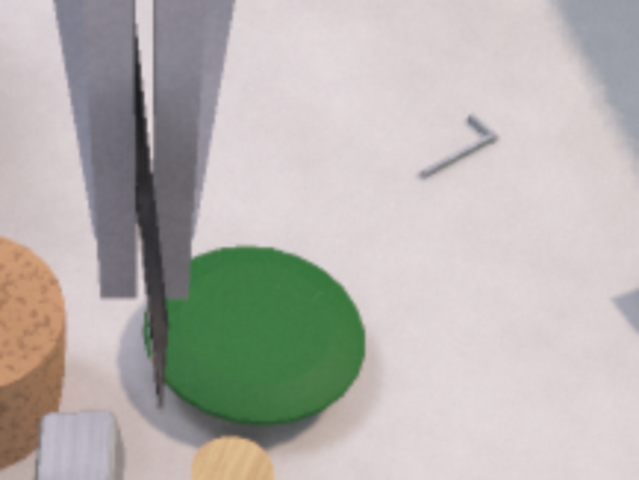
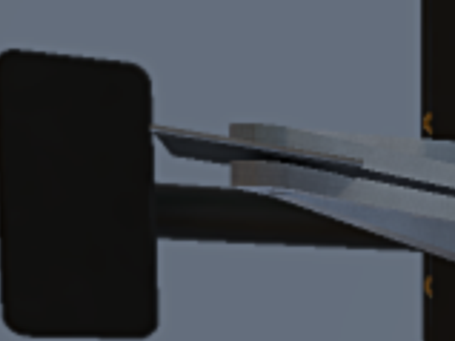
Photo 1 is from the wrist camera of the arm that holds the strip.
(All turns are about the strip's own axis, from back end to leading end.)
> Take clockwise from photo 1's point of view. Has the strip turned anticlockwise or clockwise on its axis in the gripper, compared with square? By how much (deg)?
6° anticlockwise
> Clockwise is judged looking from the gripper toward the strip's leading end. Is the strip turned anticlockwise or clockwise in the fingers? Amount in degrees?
6° anticlockwise
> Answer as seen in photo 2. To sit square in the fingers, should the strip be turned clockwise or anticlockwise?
Anticlockwise
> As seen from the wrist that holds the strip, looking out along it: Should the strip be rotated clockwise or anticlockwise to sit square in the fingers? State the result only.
Clockwise
